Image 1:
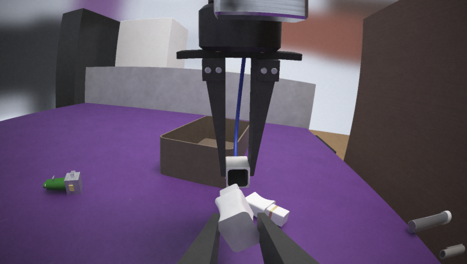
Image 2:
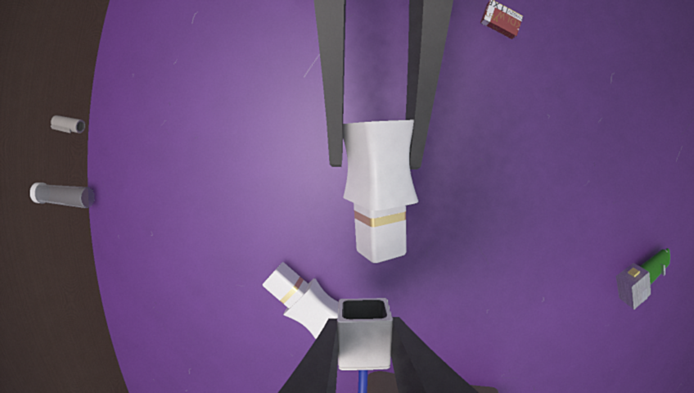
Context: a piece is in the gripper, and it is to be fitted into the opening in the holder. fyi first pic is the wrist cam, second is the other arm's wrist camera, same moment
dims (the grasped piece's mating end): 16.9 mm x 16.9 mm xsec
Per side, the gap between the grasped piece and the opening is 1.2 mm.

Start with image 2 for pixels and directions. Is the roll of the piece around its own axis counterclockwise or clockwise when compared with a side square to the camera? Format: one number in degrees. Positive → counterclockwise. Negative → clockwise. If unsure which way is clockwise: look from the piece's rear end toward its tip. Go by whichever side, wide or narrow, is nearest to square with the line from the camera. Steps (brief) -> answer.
Across its tip, its midline runs from (364,256) to (396,248)
Square to the camera, that would run from (362,253) to (399,251)
So it's rolled about 30° counterclockwise
Answer: 30
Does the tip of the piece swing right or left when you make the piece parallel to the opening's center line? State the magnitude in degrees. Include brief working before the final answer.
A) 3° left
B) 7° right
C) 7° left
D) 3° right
Tip at (381,252)
50 mm back along its center line: (375,135)
If it were straight, that would be at (380,136)
The difference has a component of 5.5 px left
At about 2.44 px/mm, that's 5.5 / 2.44 = 2.3 mm
Its rear end leans asin(2.3 / 50) = 3° that way, so its tip points right
Answer: A
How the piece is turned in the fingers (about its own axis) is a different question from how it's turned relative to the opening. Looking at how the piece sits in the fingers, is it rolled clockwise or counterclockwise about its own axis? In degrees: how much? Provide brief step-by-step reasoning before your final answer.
Across its tip, its midline runs from (364,256) to (396,248)
Square in the fingers, that would run from (362,253) to (399,251)
So it's rolled about 25° counterclockwise
Answer: counterclockwise, 25°
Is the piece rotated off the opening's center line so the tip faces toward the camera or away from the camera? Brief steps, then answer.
If it were straight, the piece would be seen about 73° from end-on
It's seen about 66° from end-on
Its rear end leans 73 - 66 = 7° toward the camera, so its tip points away from the camera
Answer: away
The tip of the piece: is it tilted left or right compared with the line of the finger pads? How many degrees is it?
right, 5°
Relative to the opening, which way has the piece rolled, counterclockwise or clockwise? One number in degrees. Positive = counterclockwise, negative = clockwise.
25
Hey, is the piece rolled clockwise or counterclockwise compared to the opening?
counterclockwise
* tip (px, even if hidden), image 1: (231,194)
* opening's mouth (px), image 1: (237,178)
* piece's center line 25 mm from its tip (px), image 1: (234,209)
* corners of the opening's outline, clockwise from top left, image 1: (228,169), (247,169), (247,186), (228,186)
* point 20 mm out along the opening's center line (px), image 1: (239,189)
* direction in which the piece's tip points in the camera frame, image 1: [-0.11, -0.18, 0.98]
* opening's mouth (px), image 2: (364,308)
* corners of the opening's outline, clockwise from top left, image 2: (343,300), (382,299), (387,318), (342,319)
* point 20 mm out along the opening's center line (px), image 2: (364,268)
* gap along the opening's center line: 27.3 mm
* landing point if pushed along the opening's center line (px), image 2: (379,308)
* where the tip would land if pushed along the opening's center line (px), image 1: (230,178)
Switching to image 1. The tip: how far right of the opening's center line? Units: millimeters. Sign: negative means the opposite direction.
-7.3
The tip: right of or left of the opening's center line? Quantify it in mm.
left, 7.3 mm
